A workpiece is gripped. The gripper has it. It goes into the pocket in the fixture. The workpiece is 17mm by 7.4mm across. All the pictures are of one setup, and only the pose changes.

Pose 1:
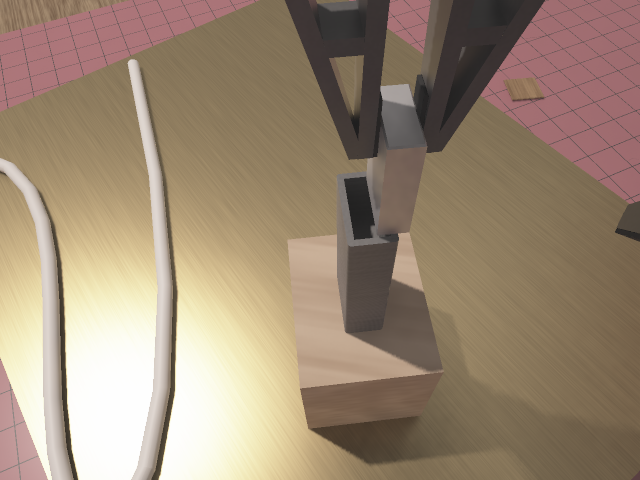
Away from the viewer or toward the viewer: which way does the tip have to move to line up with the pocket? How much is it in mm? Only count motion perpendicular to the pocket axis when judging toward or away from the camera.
0.8 mm toward

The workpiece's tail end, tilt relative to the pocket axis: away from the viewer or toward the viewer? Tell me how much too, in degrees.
0 degrees

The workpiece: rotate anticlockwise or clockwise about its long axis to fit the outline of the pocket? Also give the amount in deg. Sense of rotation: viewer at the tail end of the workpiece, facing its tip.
1 degree anticlockwise

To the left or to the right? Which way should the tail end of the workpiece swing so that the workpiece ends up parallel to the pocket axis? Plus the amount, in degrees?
0 degrees

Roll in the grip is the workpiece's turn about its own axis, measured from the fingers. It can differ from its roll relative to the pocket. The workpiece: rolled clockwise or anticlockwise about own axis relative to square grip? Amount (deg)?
0 degrees

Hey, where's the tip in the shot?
(386, 205)

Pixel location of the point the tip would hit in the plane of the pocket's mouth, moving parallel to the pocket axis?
(386, 205)

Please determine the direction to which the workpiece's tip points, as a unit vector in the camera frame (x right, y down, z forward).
[0.03, 0.55, 0.84]

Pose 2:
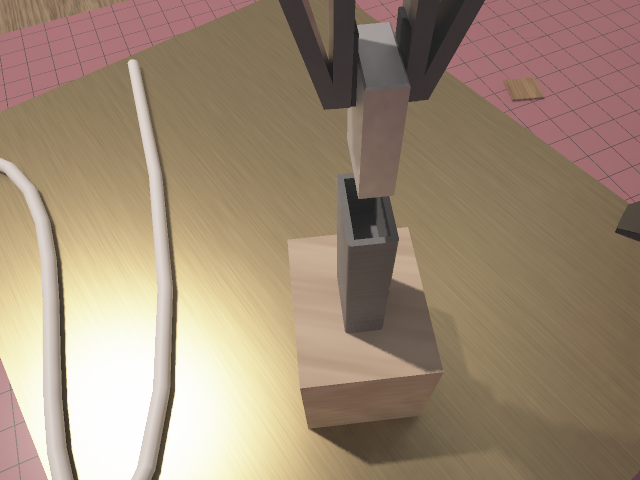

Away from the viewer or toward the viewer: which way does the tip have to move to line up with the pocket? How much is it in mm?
0.0 mm

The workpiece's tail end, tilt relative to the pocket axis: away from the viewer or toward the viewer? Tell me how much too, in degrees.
0 degrees

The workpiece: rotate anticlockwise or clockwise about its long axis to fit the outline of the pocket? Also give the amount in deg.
0 degrees

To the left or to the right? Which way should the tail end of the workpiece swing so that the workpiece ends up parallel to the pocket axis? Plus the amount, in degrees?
0 degrees

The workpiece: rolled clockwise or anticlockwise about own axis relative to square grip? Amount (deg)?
0 degrees

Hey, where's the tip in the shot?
(369, 167)

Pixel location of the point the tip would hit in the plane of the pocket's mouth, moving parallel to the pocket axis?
(366, 206)

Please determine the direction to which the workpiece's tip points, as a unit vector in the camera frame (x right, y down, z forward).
[0.03, 0.55, 0.84]

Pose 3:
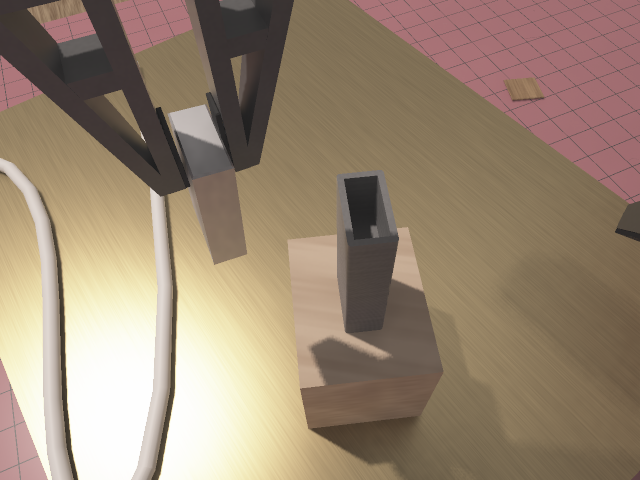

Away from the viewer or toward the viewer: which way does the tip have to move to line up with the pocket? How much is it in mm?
4.2 mm away

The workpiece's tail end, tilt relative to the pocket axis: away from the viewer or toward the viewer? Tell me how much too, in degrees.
0 degrees

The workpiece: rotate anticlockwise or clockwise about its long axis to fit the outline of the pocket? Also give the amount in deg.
17 degrees clockwise

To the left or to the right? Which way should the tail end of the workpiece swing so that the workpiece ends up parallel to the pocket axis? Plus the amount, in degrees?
4 degrees left

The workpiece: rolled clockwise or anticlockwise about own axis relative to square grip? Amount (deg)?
0 degrees

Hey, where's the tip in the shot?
(219, 230)

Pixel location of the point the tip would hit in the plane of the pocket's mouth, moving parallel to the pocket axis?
(222, 238)

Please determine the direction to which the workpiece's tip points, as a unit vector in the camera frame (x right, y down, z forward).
[-0.04, 0.55, 0.83]

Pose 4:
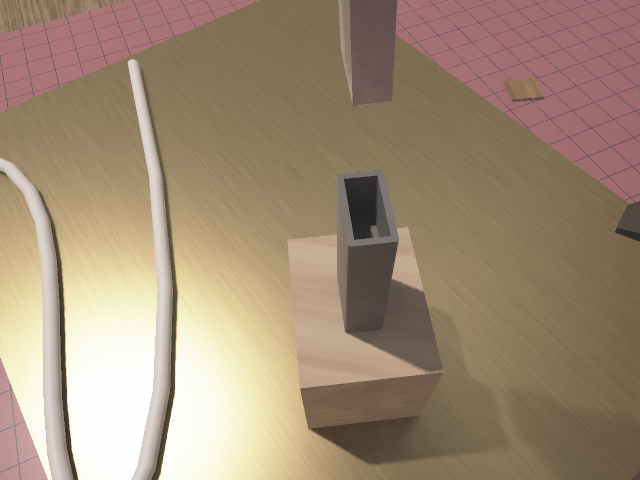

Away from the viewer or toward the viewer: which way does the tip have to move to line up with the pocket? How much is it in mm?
8.8 mm toward

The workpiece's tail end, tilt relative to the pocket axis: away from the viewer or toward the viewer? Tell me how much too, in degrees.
1 degree away

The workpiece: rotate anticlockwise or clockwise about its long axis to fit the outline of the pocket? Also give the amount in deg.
0 degrees

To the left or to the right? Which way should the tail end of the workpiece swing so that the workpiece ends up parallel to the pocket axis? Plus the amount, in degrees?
3 degrees right

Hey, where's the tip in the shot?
(365, 76)

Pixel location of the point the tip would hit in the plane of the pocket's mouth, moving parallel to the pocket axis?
(359, 177)

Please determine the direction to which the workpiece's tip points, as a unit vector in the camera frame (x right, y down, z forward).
[0.08, 0.57, 0.82]

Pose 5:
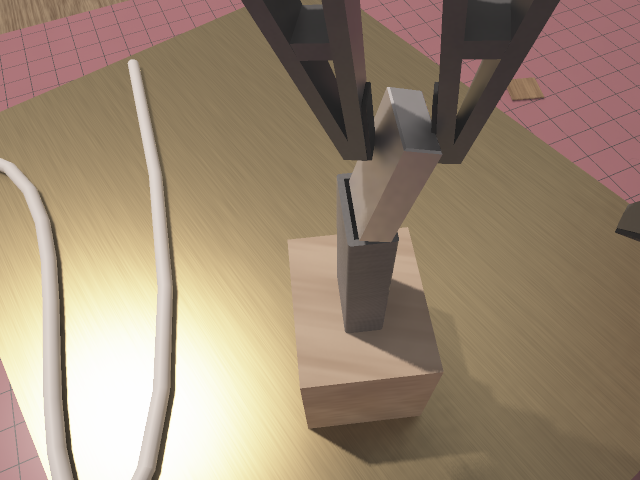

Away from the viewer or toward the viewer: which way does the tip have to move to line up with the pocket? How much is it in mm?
3.1 mm away

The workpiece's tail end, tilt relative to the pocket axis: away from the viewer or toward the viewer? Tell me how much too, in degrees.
4 degrees away

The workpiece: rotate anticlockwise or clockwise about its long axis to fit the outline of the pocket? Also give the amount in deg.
0 degrees

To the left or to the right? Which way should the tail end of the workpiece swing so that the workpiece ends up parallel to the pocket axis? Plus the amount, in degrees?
14 degrees left

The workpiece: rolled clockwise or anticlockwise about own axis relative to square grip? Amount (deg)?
18 degrees anticlockwise

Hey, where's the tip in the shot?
(368, 211)

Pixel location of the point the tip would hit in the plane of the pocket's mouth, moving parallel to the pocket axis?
(368, 217)

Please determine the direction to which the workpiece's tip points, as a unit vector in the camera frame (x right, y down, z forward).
[-0.22, 0.57, 0.79]

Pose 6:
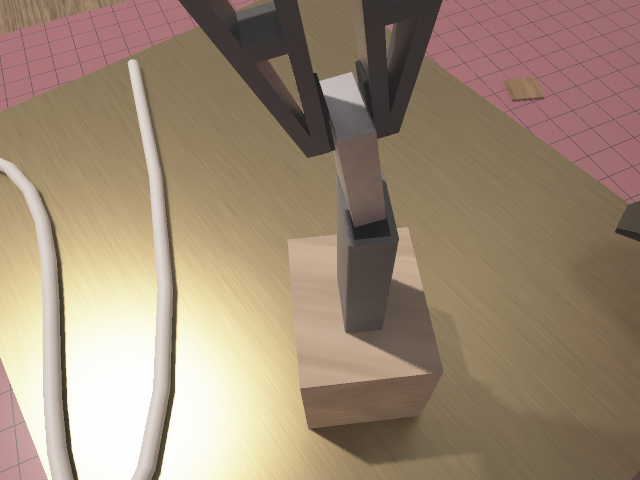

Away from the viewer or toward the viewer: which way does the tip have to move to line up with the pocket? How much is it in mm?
1.3 mm toward

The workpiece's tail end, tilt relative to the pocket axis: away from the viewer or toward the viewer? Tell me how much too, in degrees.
2 degrees toward

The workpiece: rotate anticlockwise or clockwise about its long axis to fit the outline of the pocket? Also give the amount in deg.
6 degrees clockwise

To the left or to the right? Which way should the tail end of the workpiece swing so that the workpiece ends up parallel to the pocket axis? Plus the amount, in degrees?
8 degrees right

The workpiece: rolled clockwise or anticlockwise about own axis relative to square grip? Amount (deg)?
0 degrees

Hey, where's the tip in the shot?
(361, 195)

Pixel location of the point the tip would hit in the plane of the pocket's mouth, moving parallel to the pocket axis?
(360, 201)

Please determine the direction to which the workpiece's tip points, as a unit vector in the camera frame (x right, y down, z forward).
[0.17, 0.53, 0.83]

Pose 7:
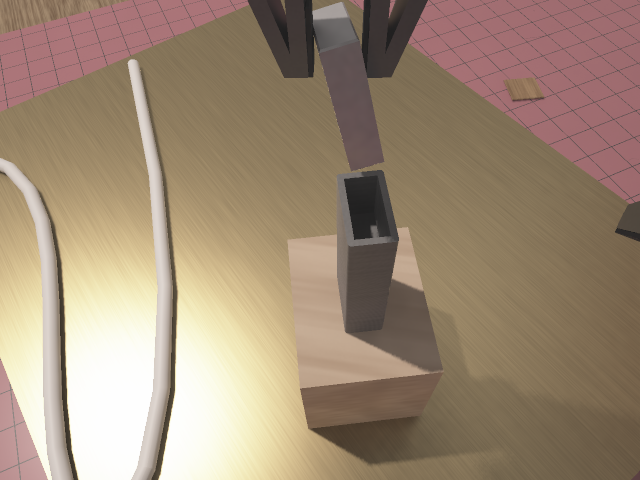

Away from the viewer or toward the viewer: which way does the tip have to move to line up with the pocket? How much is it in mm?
8.2 mm toward

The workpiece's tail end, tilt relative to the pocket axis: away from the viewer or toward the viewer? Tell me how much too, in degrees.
7 degrees away

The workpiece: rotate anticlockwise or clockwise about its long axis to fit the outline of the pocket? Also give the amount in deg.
3 degrees clockwise

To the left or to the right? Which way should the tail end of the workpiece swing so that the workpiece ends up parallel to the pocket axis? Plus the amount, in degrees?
13 degrees right

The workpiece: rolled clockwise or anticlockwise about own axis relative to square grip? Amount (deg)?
10 degrees anticlockwise

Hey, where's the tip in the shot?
(360, 144)

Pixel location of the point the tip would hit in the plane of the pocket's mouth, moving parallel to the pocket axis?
(358, 179)

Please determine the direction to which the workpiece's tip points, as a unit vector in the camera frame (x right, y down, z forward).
[0.25, 0.65, 0.72]

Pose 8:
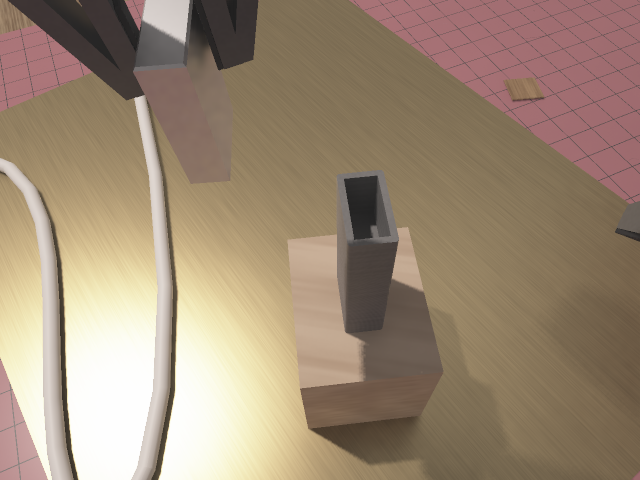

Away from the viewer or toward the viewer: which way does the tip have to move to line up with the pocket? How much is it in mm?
0.5 mm away

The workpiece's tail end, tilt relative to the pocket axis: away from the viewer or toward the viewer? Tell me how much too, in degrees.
6 degrees toward

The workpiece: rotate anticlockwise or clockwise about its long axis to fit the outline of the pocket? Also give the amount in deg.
4 degrees anticlockwise

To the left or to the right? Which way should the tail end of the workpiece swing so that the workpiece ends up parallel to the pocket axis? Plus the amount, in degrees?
2 degrees right

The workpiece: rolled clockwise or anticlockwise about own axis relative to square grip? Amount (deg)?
17 degrees clockwise

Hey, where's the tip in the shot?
(213, 146)

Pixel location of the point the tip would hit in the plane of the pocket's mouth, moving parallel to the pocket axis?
(235, 220)

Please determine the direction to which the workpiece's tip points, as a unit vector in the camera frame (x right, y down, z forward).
[0.06, 0.45, 0.89]
